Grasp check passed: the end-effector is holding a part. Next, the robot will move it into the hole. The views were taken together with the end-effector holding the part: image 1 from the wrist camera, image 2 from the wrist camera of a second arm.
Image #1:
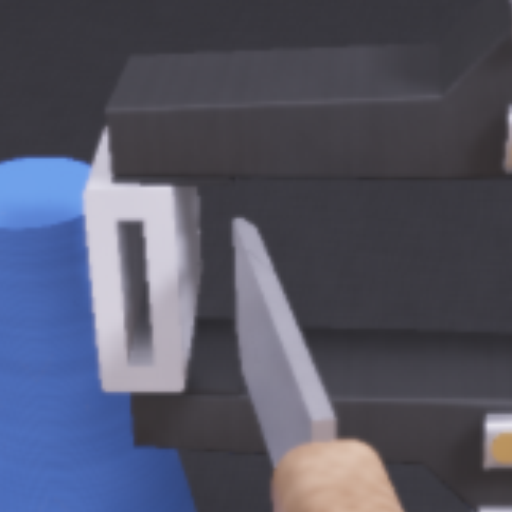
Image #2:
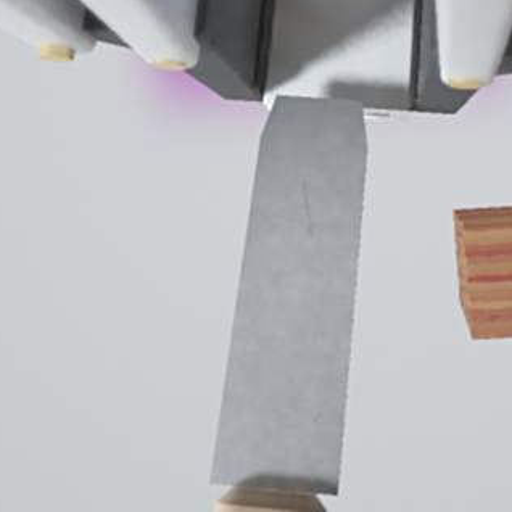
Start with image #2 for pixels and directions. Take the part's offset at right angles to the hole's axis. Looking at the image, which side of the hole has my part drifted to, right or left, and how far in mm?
Left, 3 mm

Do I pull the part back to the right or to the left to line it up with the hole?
right

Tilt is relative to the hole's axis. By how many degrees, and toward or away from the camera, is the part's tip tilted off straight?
10 degrees, away from the camera.

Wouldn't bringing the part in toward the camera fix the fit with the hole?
No

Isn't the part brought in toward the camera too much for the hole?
Yes
